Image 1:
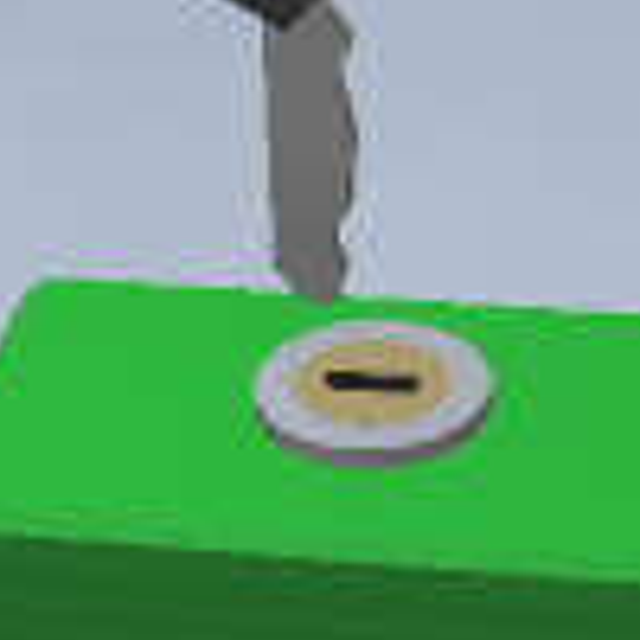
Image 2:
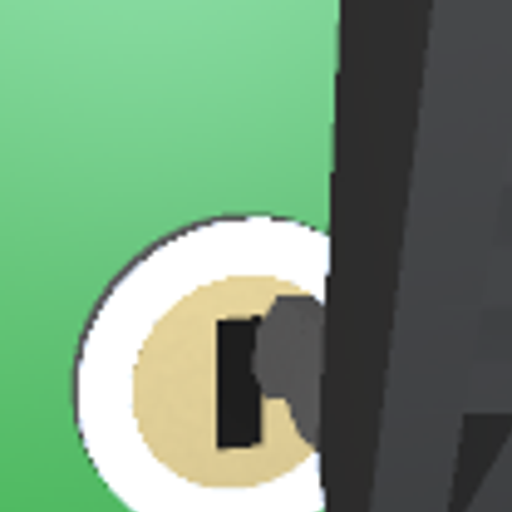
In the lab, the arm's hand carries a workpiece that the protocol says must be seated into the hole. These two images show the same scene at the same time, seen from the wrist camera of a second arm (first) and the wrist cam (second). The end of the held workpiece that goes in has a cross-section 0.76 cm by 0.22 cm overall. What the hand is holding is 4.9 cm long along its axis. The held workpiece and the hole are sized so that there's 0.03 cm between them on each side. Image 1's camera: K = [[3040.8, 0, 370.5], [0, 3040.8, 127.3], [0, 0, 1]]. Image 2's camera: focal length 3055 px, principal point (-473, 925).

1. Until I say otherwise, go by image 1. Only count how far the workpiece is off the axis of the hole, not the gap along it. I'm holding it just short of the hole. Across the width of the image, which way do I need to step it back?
To the right.
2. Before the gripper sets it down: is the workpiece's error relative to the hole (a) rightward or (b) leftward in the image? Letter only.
b
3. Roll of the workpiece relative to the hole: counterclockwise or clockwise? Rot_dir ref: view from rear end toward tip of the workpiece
clockwise
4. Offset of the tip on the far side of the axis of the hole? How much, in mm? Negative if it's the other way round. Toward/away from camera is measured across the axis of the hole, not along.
1
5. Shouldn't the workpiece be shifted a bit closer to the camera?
Yes
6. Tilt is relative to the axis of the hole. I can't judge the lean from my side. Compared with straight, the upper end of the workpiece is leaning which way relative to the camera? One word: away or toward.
away
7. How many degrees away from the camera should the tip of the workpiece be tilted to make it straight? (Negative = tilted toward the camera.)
3°
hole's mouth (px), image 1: (371, 382)
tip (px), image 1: (322, 298)
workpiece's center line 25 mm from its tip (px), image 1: (311, 25)
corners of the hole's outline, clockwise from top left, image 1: (327, 370), (422, 376), (417, 395), (321, 388)
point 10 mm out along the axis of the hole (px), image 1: (367, 281)
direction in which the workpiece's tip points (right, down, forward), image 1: [0.03, 0.90, 0.43]
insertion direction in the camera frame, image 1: [0.04, 0.88, 0.47]
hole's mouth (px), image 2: (239, 383)
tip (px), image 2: (273, 350)
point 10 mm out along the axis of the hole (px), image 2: (281, 423)
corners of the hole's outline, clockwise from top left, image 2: (216, 319), (262, 315), (262, 445), (217, 450)
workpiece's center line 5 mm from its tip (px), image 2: (299, 369)
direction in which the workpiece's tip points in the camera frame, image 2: [-0.08, -0.39, 0.92]
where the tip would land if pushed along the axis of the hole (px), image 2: (239, 320)
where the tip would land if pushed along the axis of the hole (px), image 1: (326, 379)
